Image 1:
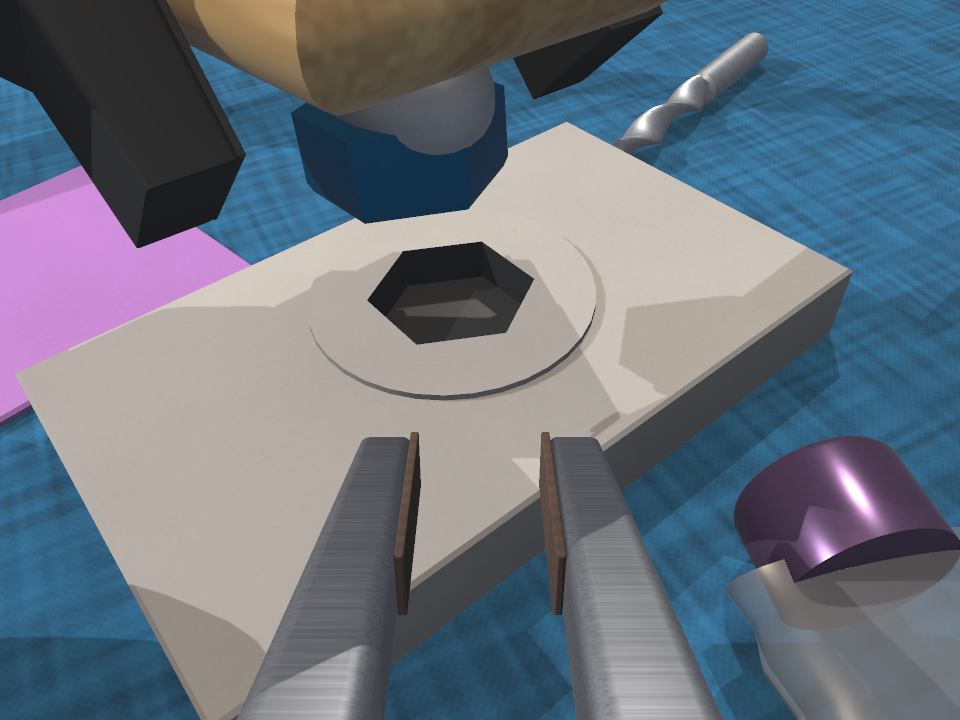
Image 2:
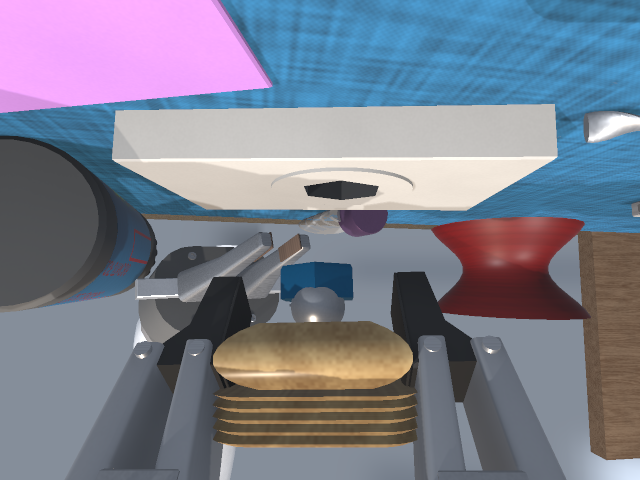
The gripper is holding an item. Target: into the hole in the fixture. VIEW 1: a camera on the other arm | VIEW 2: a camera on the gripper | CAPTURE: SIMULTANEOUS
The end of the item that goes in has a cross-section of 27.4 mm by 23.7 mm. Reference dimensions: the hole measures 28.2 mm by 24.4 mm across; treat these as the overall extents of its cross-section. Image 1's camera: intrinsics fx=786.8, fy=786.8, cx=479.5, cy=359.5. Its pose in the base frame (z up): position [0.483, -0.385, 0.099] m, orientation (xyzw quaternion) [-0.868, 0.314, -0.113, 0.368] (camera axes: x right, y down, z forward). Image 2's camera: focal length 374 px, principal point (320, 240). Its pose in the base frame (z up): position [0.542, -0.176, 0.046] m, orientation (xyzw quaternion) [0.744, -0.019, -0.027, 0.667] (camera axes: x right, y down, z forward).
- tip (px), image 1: (409, 178)
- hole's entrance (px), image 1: (451, 289)
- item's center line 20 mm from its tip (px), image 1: (388, 24)
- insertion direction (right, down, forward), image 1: [0.04, 0.71, 0.70]
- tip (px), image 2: (317, 267)
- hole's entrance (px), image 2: (341, 191)
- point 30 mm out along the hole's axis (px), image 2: (340, 279)
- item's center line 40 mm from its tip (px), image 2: (319, 390)
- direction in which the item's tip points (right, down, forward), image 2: [-0.02, -0.97, 0.22]
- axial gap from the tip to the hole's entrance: 0.0262 m
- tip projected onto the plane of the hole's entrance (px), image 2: (318, 193)
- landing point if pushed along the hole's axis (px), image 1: (425, 321)
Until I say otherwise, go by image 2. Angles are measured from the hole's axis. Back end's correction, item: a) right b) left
b
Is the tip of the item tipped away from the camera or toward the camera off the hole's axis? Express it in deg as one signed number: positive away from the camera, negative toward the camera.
7
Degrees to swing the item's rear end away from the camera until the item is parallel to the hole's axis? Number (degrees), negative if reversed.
7
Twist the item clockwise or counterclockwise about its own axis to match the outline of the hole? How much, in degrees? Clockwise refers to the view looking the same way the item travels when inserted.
0°
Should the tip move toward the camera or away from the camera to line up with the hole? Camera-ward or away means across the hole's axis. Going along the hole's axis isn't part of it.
toward
